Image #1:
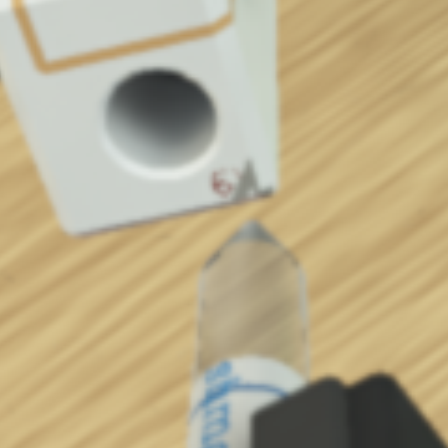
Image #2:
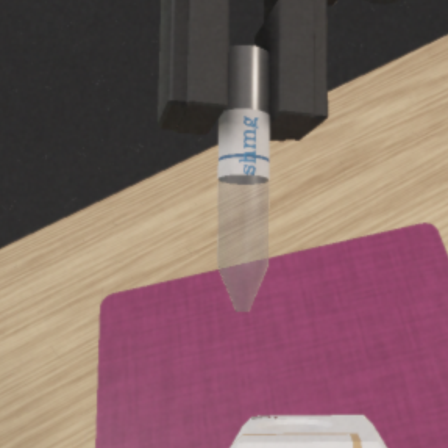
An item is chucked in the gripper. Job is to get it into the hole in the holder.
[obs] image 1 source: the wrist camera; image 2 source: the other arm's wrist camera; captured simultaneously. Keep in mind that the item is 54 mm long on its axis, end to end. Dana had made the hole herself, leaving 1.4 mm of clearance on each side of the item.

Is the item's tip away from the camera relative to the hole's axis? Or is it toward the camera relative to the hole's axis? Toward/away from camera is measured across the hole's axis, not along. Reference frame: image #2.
Away
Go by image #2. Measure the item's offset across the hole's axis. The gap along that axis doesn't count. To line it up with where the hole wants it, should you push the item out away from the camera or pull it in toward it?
Pull in
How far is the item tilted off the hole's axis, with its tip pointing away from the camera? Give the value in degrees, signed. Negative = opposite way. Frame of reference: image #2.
0.0
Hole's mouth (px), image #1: [160, 124]
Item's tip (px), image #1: [253, 231]
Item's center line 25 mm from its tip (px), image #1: [251, 389]
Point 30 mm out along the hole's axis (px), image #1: [141, 276]
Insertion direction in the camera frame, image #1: [0.00, -0.59, 0.80]
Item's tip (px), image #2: [242, 311]
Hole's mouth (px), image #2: [294, 425]
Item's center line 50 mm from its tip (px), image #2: [244, 72]
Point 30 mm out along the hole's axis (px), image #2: [294, 268]
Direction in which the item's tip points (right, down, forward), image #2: [0.01, 0.99, -0.14]
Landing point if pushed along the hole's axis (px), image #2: [241, 423]
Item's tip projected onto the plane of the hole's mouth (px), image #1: [254, 126]
